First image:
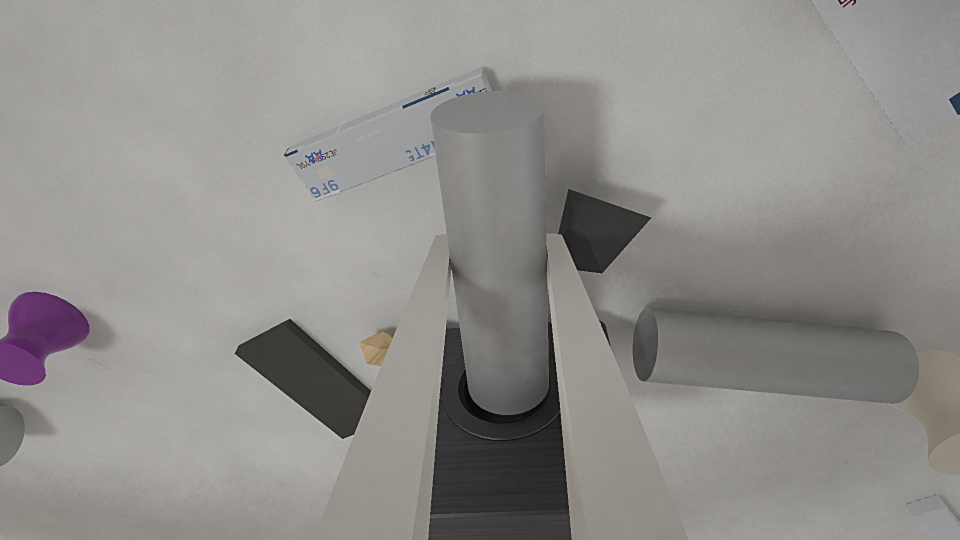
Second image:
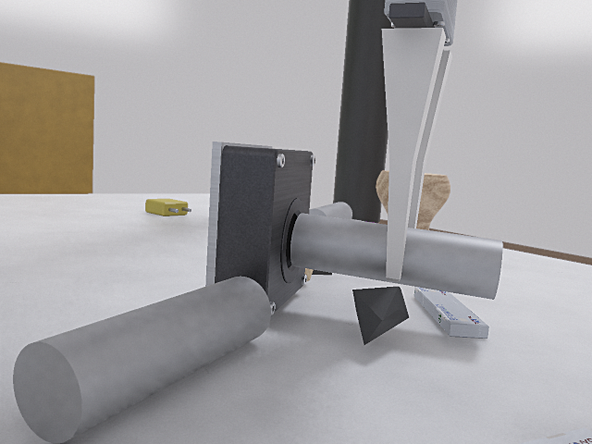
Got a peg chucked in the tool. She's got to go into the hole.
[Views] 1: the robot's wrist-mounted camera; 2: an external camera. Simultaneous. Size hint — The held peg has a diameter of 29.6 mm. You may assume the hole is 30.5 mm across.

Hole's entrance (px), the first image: (504, 385)
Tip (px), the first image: (508, 382)
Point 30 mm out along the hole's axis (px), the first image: (496, 326)
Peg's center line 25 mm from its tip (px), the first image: (504, 332)
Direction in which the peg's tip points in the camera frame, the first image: [0.08, 0.81, 0.59]
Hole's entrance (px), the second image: (294, 240)
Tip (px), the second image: (298, 239)
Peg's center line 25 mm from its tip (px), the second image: (343, 246)
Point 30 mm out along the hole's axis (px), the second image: (348, 246)
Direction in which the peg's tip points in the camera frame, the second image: [-0.95, -0.13, 0.28]
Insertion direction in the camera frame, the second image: [-0.96, -0.10, 0.26]
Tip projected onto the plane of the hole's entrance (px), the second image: (294, 239)
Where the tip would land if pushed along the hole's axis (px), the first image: (508, 387)

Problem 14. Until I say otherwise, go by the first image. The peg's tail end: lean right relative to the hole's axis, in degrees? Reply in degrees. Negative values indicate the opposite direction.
1

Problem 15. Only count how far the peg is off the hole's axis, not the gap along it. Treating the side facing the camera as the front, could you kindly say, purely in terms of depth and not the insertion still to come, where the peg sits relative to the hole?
In front of it

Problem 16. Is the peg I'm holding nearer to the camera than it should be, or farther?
It's nearer than it should be.

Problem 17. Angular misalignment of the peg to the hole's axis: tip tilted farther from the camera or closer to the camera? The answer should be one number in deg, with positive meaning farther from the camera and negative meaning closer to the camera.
-2

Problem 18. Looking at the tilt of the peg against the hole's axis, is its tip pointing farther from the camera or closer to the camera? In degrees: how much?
2° closer
